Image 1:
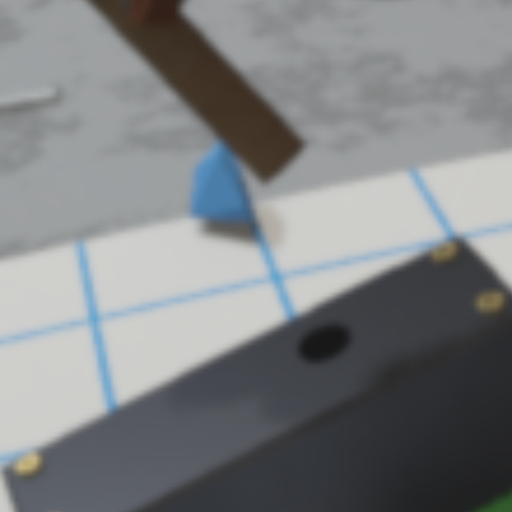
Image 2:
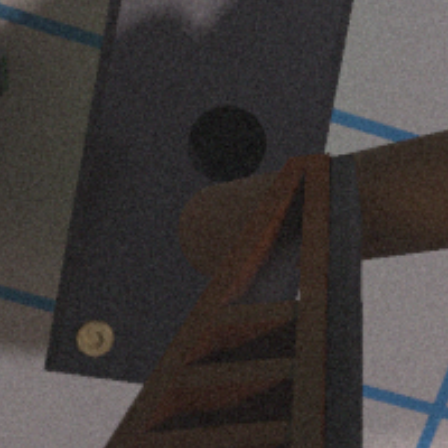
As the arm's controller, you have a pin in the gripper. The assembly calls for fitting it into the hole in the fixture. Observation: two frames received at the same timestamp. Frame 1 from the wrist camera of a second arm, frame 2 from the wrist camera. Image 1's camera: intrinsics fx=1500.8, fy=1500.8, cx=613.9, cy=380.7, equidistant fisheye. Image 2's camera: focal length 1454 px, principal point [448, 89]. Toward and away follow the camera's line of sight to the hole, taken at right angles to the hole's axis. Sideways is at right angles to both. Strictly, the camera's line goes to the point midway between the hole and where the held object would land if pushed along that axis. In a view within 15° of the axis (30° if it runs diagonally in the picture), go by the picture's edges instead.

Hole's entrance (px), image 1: [324, 342]
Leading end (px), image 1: [285, 164]
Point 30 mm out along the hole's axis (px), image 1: [268, 198]
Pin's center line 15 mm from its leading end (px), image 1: [217, 93]
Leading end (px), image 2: [220, 231]
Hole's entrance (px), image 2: [227, 144]
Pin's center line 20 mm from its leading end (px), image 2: [329, 211]
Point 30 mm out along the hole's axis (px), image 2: [231, 184]
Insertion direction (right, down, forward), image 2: [-0.16, -0.10, 0.98]
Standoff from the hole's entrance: 34.5 mm
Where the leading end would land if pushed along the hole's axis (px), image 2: [217, 177]
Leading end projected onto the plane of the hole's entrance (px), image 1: [347, 333]

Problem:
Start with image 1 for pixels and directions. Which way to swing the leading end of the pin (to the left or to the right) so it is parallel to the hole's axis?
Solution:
Left

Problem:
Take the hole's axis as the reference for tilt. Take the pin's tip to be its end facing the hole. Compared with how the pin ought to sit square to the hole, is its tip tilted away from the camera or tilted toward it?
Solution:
Toward it

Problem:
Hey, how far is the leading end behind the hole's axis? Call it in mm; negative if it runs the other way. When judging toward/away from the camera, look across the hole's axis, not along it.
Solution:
0.2

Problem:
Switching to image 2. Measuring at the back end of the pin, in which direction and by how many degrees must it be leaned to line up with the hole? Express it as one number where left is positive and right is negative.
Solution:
+28°

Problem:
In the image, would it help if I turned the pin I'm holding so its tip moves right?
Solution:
Yes
